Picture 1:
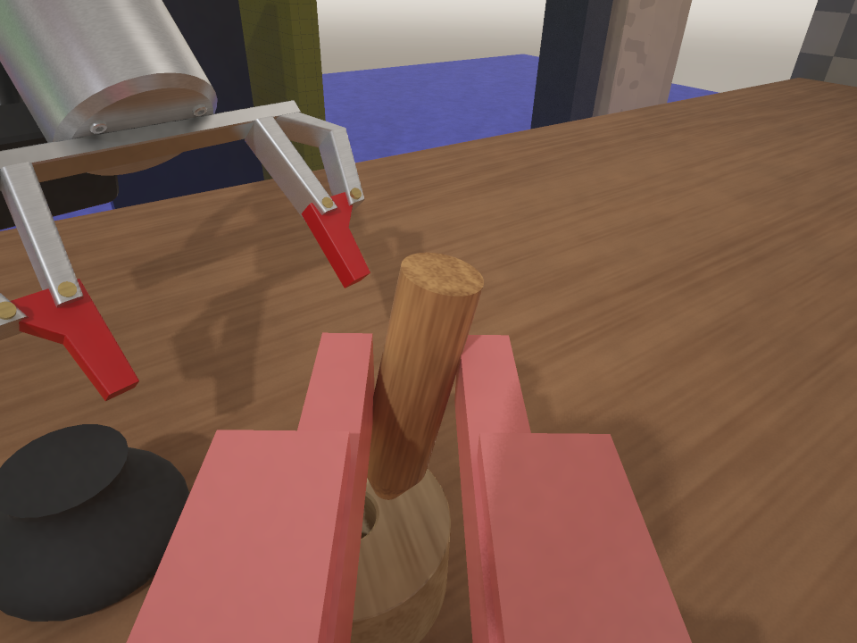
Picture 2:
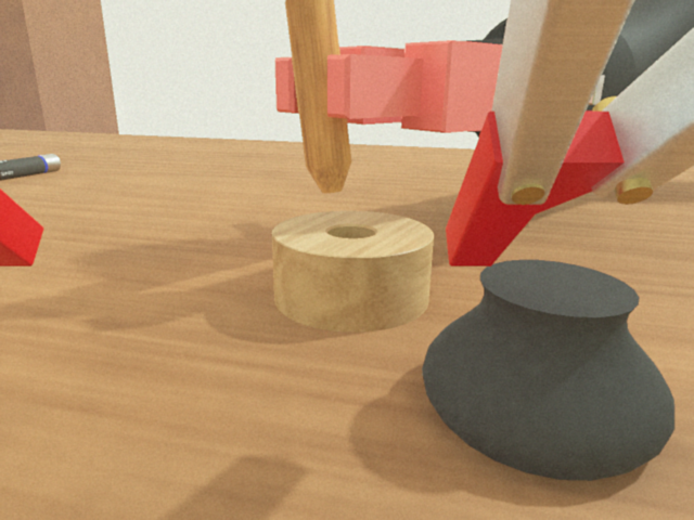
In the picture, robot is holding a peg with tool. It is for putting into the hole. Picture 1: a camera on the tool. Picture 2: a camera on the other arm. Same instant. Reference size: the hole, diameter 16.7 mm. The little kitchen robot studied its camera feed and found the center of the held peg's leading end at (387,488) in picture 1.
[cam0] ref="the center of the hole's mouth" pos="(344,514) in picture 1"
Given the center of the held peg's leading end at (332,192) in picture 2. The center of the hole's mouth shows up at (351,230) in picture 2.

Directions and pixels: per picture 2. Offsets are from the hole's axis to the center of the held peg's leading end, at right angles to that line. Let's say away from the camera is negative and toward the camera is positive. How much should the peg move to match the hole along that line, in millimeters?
+9 mm
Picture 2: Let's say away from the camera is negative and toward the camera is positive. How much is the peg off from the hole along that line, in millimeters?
-9 mm
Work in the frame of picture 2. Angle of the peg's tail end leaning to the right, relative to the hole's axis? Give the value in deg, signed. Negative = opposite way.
-7
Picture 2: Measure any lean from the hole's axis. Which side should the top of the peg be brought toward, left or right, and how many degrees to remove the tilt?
Right, 7°
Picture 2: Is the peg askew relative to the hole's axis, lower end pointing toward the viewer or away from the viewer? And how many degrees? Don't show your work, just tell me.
toward, 8°
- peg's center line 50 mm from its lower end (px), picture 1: (428,328)
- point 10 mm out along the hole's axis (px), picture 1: (342,489)
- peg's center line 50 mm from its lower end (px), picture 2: (314,42)
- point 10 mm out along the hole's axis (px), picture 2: (352,202)
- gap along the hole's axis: 12 mm
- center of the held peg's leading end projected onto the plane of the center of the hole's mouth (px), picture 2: (331,223)
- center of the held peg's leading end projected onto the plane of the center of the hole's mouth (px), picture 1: (387,517)
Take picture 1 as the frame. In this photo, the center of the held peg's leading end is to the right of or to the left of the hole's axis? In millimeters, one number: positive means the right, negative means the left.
+11
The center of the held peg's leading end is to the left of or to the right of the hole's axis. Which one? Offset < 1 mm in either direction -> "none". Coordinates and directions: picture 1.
right
